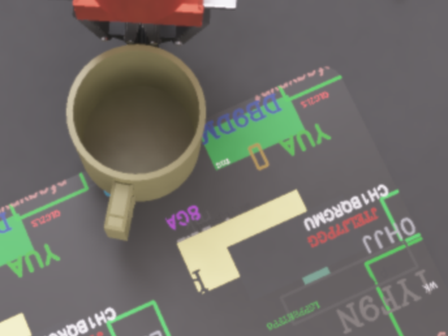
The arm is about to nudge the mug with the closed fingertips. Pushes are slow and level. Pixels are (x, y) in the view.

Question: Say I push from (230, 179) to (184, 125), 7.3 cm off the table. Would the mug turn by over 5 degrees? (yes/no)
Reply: yes
